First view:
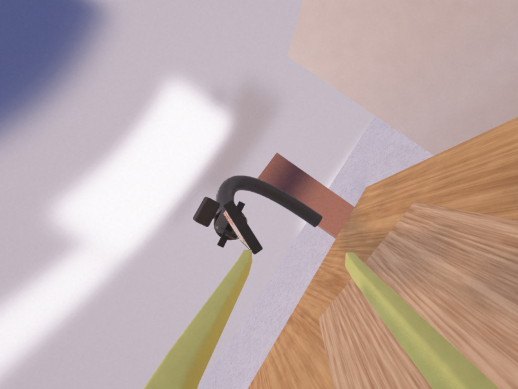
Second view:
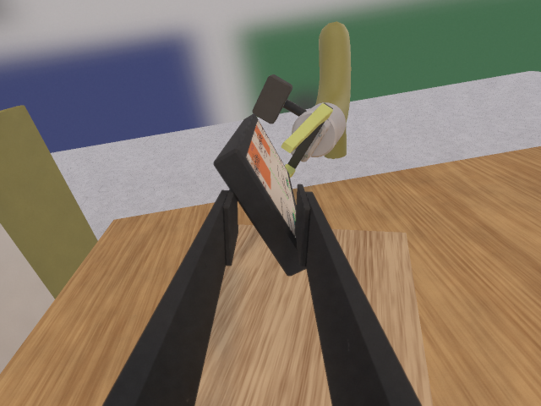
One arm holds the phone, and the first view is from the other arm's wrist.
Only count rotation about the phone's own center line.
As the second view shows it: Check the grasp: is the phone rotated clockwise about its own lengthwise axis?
no
